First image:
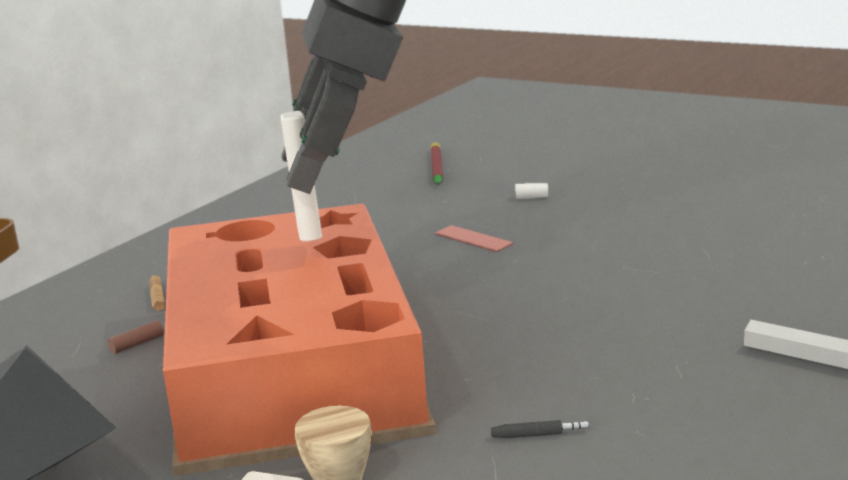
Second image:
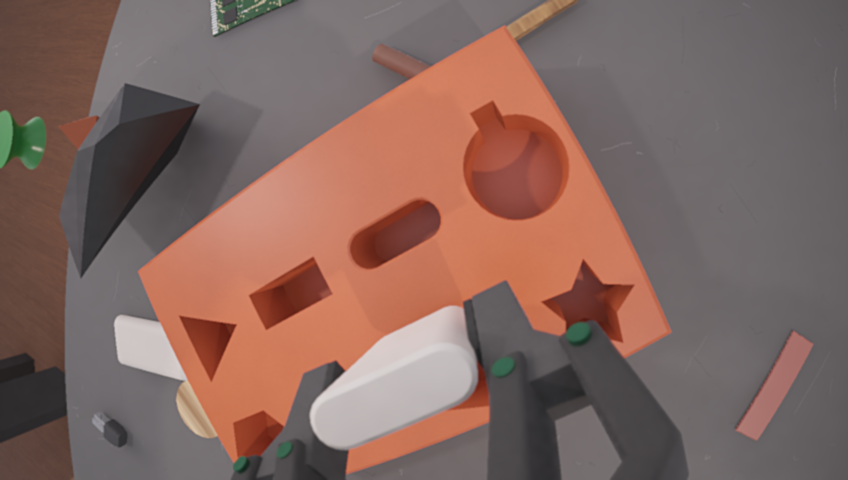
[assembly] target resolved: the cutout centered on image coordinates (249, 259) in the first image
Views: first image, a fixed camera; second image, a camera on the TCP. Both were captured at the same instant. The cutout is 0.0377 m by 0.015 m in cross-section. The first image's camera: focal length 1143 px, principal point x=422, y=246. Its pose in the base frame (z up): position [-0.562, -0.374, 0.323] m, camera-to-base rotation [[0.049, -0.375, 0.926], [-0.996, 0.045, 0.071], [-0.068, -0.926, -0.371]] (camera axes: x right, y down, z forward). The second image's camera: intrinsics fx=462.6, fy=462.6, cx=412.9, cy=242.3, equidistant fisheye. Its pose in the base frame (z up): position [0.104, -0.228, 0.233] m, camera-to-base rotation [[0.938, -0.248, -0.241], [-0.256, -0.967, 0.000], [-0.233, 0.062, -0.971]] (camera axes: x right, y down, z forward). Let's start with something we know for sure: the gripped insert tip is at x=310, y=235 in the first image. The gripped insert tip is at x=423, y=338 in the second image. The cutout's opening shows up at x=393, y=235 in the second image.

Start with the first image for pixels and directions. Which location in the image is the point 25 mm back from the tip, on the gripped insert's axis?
x=304, y=194
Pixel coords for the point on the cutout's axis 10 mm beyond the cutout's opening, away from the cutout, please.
x=247, y=243
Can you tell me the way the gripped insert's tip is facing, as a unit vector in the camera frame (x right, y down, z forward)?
[0.12, 0.97, 0.23]
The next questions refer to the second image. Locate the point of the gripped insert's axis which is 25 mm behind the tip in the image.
x=415, y=353
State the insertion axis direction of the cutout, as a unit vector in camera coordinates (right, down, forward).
[0.23, -0.06, 0.97]
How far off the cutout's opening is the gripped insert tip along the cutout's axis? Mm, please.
11.6 mm
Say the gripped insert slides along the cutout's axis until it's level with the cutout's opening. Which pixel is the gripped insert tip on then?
x=429, y=330
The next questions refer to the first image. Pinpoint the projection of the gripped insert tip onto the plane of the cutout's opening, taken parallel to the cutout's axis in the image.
x=312, y=254
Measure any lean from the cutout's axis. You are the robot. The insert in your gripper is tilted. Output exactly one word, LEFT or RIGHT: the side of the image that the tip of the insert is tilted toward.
RIGHT
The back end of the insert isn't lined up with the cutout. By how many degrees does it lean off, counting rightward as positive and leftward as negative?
-2°
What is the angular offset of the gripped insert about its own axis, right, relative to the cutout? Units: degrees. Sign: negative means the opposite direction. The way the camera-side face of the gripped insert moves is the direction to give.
-1
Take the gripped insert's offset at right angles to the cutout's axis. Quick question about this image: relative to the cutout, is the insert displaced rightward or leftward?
It's displaced rightward.
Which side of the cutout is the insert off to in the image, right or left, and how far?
Right, 37.2 mm
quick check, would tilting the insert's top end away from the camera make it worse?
yes
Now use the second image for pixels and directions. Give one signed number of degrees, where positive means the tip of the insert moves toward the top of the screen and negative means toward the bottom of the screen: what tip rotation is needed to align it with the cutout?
6
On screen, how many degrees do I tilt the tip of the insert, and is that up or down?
6°, up
